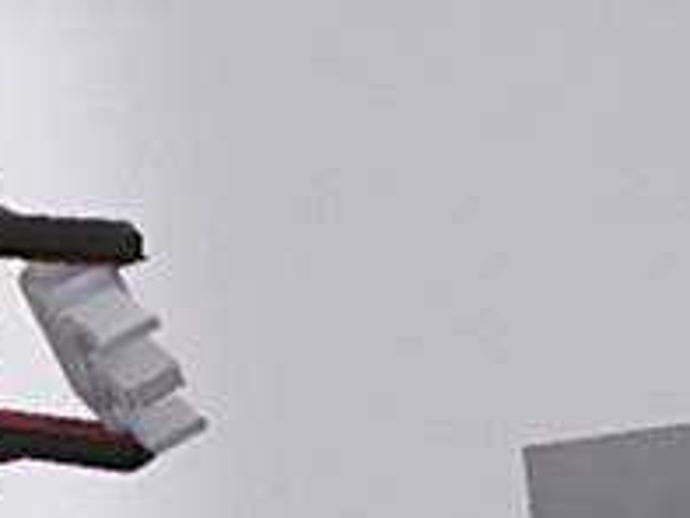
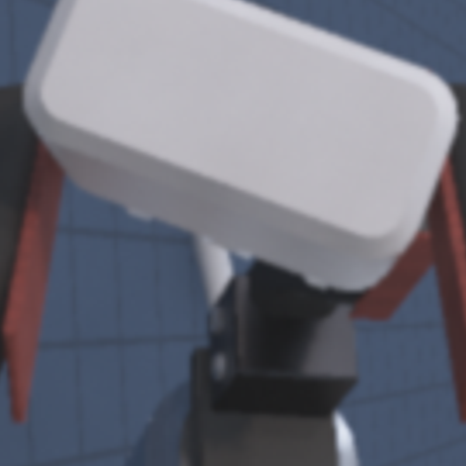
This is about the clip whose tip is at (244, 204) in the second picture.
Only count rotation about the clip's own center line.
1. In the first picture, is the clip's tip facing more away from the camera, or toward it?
Toward

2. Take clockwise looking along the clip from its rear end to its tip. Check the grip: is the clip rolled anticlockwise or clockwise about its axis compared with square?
Clockwise

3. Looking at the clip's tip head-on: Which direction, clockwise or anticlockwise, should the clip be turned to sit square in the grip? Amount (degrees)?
Clockwise, 21.2°

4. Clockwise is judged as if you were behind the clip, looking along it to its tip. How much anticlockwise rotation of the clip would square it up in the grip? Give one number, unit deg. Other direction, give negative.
21.2

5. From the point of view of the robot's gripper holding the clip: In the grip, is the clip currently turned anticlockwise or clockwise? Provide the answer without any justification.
Clockwise
